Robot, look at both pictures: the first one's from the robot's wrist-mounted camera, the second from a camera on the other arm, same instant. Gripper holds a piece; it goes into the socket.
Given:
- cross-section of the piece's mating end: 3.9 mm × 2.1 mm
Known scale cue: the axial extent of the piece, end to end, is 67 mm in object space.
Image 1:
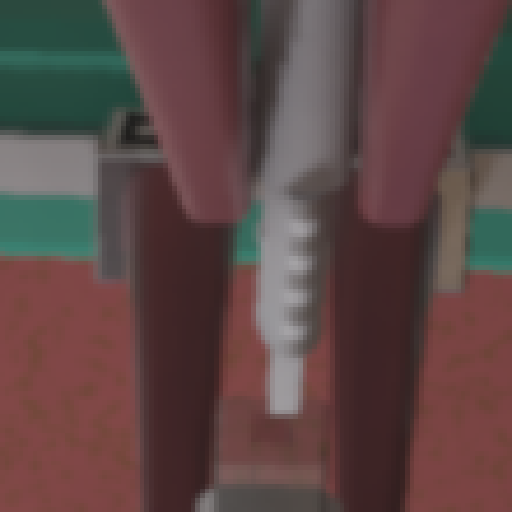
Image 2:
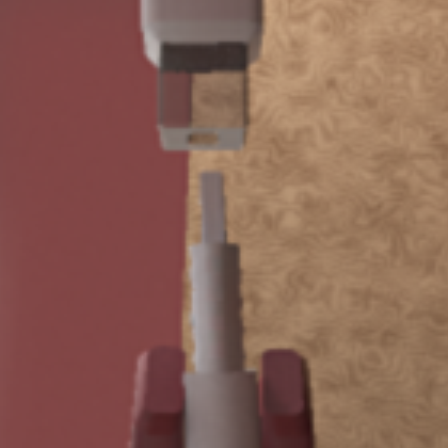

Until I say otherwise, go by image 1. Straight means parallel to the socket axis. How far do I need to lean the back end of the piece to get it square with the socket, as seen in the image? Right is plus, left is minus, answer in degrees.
-2°
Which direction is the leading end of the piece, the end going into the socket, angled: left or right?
left
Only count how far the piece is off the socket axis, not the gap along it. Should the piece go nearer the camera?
No
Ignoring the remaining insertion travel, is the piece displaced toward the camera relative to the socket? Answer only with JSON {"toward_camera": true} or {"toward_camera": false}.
{"toward_camera": true}
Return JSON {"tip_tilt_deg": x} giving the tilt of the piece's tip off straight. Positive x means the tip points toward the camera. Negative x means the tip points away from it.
{"tip_tilt_deg": -4}
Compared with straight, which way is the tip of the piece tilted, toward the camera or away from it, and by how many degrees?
Away from the camera, 4°
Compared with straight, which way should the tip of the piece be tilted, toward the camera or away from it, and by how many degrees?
Toward the camera, 4°
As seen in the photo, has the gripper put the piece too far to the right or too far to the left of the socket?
It has put it too far to the right.
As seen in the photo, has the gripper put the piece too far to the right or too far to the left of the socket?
It has put it too far to the right.
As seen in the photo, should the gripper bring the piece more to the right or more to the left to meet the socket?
It should bring it more to the left.
